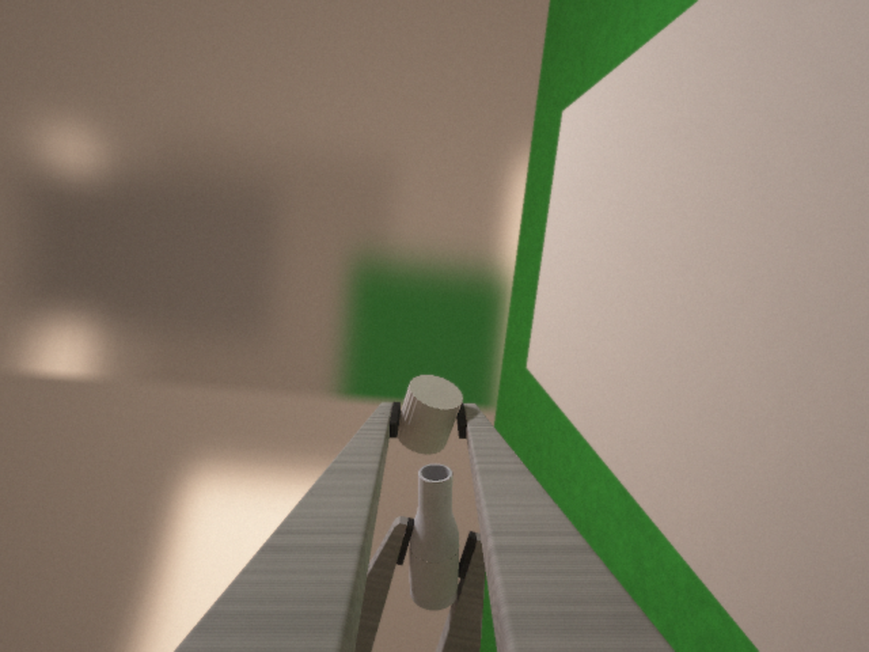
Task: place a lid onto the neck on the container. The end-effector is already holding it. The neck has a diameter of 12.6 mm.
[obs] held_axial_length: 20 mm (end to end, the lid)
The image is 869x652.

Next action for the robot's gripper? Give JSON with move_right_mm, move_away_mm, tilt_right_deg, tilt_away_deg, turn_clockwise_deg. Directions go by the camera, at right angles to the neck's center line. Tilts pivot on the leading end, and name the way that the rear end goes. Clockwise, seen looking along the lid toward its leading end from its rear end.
{"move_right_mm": 5.3, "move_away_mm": -0.1, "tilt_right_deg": -15, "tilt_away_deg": 13, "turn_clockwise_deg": 0}
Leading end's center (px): (421, 435)
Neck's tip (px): (435, 472)
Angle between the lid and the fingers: 78°
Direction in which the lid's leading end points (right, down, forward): [-0.27, 0.85, 0.45]
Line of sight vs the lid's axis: 51°
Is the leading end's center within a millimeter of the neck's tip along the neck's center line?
No
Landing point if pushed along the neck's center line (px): (420, 472)
